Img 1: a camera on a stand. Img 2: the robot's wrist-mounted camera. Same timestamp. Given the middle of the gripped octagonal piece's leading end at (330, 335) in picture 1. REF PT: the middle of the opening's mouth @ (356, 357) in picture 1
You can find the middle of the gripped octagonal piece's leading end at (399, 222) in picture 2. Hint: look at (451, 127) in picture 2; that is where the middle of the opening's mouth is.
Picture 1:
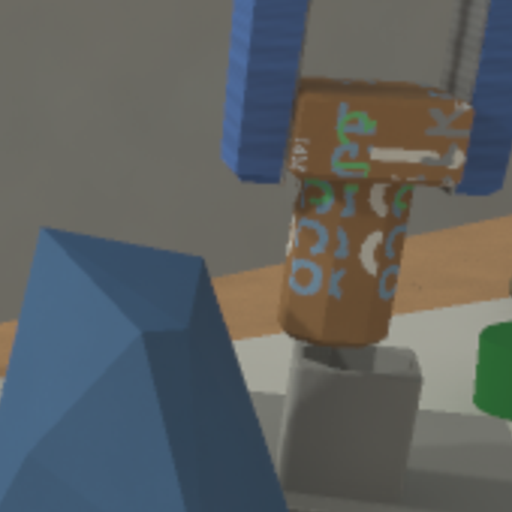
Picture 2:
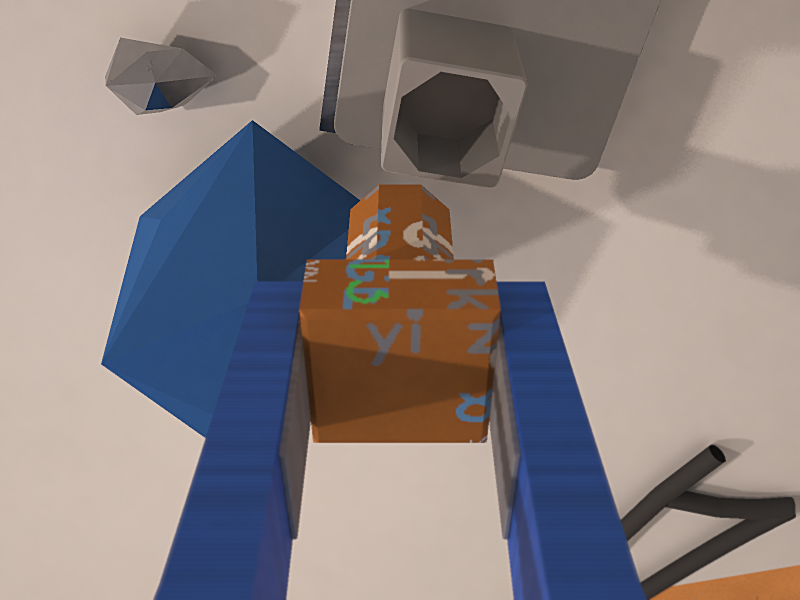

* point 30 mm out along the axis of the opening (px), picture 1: (386, 184)
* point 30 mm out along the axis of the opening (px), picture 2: (462, 227)
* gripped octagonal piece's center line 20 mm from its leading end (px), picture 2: (399, 294)
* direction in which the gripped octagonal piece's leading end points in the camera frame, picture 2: [0.00, -0.63, 0.77]
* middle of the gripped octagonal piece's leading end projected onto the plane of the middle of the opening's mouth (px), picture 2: (399, 200)
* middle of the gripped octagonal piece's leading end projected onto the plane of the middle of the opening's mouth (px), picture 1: (323, 377)
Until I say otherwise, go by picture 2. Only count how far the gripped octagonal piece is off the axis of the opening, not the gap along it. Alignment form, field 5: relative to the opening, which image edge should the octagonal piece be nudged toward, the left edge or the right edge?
Right edge
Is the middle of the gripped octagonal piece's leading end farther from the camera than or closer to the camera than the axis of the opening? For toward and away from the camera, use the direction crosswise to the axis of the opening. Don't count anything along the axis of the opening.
farther
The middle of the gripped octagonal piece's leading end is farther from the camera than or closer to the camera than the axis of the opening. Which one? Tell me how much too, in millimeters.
13.9 mm farther
